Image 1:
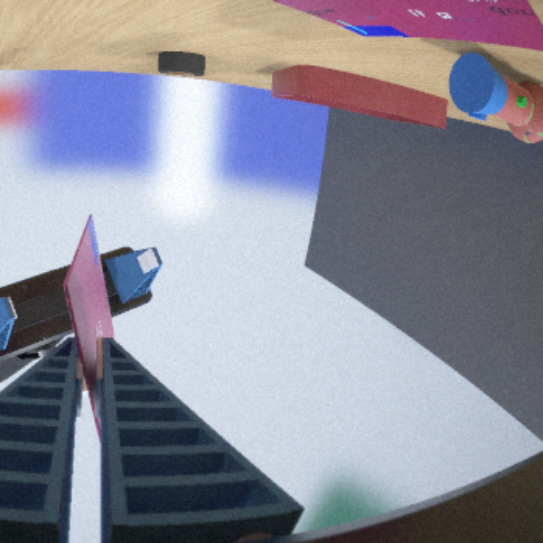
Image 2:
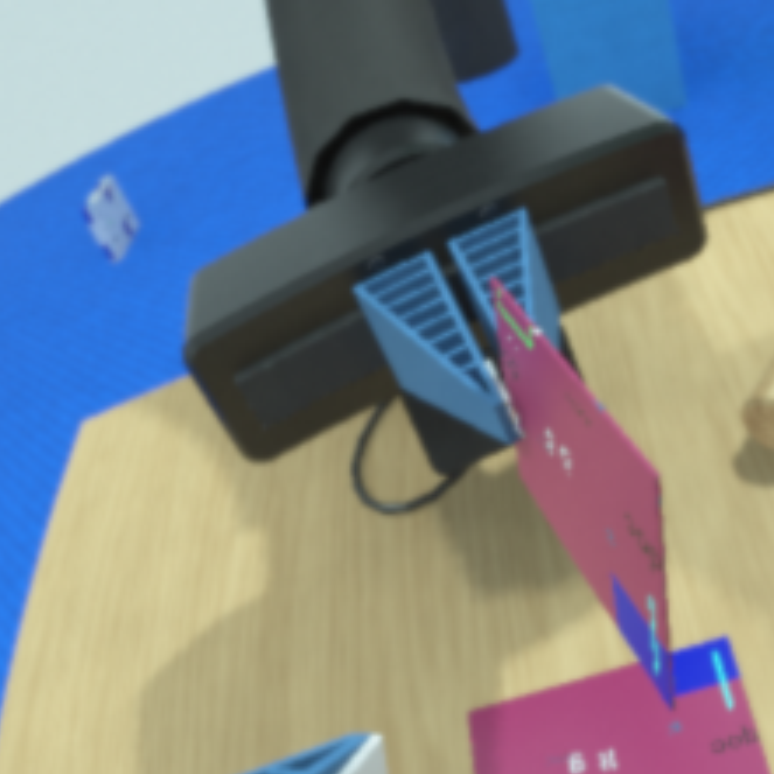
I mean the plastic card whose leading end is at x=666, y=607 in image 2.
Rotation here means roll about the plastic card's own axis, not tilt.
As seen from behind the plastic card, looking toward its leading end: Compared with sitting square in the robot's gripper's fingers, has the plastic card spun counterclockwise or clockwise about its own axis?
counterclockwise
